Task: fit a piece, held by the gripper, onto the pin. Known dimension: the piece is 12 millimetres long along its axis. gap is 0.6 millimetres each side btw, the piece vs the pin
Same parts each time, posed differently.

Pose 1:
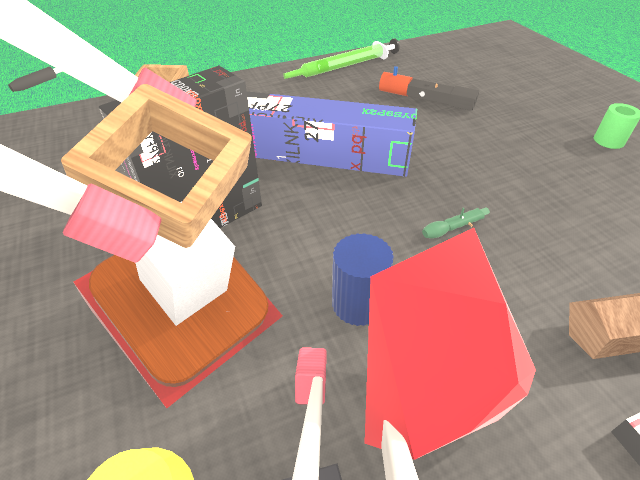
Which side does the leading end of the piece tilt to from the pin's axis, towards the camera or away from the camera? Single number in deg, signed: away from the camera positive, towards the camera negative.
-2
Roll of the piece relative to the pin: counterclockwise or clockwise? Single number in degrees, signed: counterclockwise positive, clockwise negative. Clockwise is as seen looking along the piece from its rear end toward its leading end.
24
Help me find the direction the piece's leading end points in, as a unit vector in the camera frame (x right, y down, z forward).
[-0.24, 0.50, 0.83]

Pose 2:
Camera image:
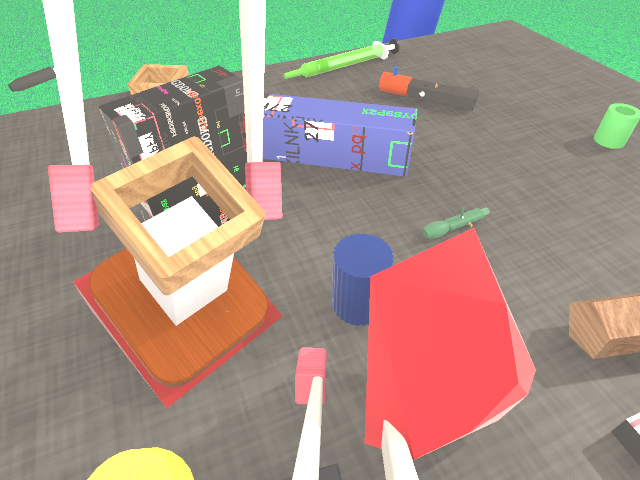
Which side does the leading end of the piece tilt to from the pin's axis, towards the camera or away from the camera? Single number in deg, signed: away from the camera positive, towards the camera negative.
0
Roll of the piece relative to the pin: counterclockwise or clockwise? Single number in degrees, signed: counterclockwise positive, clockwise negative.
0
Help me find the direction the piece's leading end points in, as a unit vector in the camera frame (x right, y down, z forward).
[-0.25, 0.47, 0.85]

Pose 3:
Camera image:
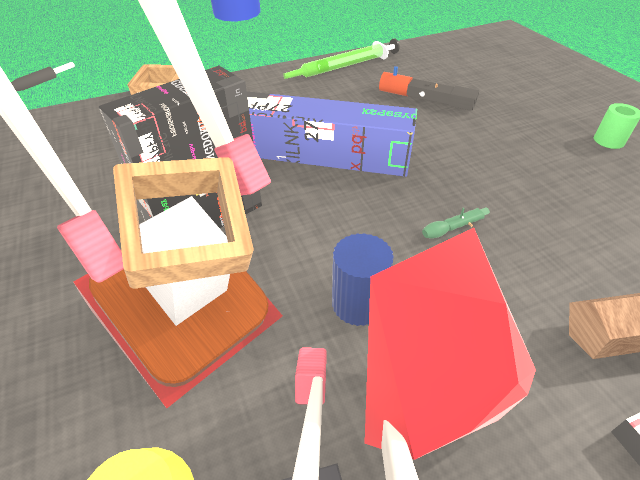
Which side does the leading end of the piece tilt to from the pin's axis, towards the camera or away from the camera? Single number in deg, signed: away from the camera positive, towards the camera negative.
0
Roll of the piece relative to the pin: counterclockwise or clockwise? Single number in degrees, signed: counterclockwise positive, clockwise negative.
-27
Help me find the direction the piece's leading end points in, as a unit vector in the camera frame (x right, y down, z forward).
[-0.26, 0.46, 0.85]

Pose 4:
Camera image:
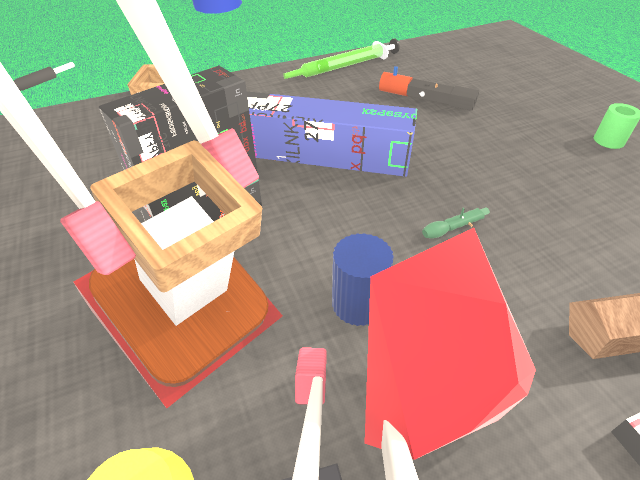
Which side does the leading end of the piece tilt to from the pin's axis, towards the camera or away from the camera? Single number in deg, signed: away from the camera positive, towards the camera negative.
-7
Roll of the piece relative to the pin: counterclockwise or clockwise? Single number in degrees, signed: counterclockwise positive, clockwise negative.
-2
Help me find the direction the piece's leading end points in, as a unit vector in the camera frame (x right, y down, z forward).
[-0.16, 0.57, 0.81]

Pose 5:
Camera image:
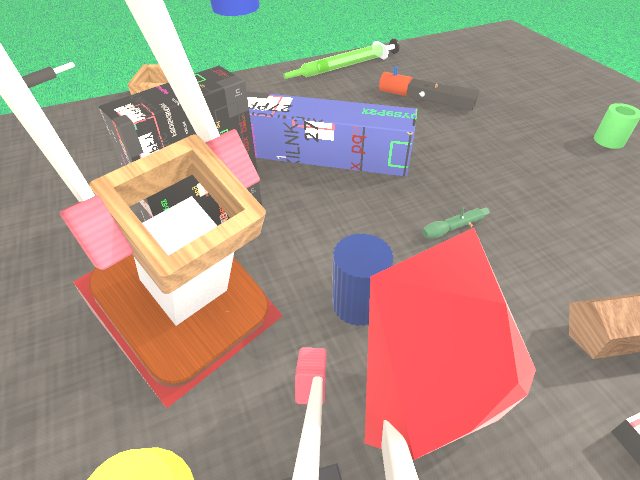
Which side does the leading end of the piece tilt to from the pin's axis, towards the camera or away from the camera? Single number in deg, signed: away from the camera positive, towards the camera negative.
0
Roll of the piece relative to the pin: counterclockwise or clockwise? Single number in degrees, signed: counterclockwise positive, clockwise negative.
0
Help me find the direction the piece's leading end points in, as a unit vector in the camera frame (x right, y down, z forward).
[-0.25, 0.47, 0.85]
